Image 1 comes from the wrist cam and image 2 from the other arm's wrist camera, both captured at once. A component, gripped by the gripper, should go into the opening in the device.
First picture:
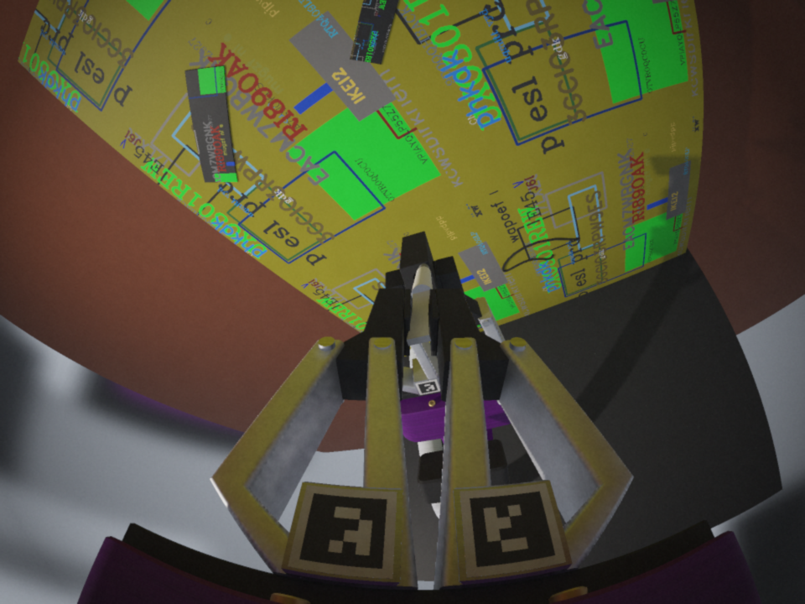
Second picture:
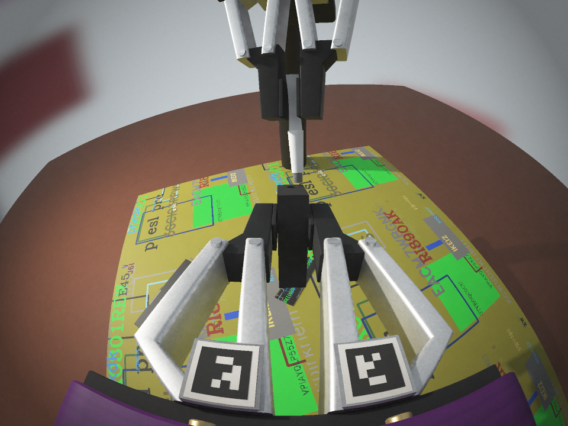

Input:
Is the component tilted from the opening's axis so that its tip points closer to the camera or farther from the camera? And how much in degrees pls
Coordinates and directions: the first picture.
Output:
Farther, 2 degrees

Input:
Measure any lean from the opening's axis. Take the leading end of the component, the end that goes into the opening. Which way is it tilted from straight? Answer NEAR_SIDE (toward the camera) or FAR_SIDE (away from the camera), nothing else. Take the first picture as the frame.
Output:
FAR_SIDE

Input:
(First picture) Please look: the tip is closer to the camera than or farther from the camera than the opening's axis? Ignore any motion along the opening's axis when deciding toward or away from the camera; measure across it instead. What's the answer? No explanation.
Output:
Closer

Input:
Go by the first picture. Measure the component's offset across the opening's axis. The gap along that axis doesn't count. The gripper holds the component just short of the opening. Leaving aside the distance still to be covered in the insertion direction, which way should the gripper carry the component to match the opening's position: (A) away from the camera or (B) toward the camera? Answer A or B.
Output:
A

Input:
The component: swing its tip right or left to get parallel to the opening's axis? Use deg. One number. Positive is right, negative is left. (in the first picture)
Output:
-3
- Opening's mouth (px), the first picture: [419, 277]
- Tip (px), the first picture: [424, 268]
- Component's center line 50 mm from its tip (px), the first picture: [420, 321]
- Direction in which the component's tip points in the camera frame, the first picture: [0.09, -0.45, 0.89]
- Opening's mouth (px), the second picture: [292, 186]
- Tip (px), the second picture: [298, 182]
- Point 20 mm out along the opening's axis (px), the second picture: [291, 149]
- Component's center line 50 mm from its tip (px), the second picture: [293, 93]
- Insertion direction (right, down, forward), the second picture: [0.01, 0.96, 0.30]
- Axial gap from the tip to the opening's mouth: 1.7 mm
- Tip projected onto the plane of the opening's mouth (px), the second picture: [298, 185]
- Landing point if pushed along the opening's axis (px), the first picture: [423, 267]

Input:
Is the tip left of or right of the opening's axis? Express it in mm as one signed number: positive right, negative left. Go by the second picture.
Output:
+3.3

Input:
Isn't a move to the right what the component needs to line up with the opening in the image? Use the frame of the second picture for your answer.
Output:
No
